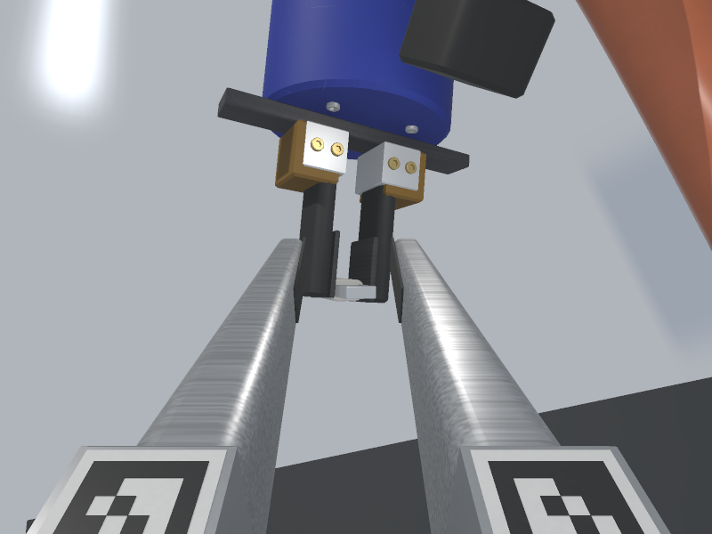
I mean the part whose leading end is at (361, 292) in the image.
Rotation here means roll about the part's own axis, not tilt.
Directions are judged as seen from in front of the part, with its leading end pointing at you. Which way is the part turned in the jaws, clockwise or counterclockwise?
Counterclockwise
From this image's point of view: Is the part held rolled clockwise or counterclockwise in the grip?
Counterclockwise
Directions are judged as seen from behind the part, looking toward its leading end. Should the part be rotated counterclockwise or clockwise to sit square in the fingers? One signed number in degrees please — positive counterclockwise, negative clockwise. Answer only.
6
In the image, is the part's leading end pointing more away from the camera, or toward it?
Toward
